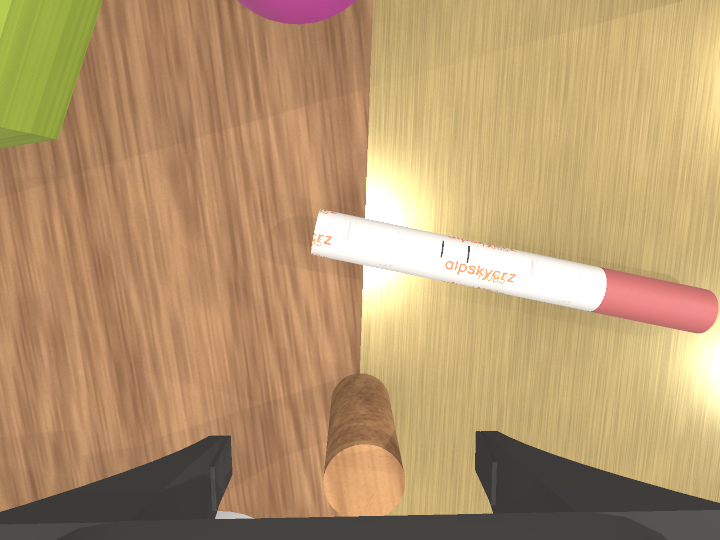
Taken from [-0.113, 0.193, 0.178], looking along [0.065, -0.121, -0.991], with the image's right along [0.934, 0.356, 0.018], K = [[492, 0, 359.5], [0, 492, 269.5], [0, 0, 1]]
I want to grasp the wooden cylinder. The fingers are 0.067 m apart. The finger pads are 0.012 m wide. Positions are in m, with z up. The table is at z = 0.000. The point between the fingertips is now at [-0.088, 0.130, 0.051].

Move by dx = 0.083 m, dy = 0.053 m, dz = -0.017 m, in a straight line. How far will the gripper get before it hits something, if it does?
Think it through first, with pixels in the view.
Path of the gripper's tip: [353, 452] to [668, 361]
Height above the table: 0.051 m to 0.034 m
After 0.028 m, a finger hits the wooden cylinder at [327, 469].
Answer: About 0.028 m

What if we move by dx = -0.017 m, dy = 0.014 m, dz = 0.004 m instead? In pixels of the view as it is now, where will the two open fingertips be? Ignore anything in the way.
[181, 394] and [438, 390]

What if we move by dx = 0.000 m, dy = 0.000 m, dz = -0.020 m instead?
[247, 421] and [458, 418]

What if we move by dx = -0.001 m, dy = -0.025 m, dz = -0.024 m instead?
[223, 483] and [425, 480]

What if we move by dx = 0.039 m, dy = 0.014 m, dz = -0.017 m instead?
[378, 427] and [592, 423]
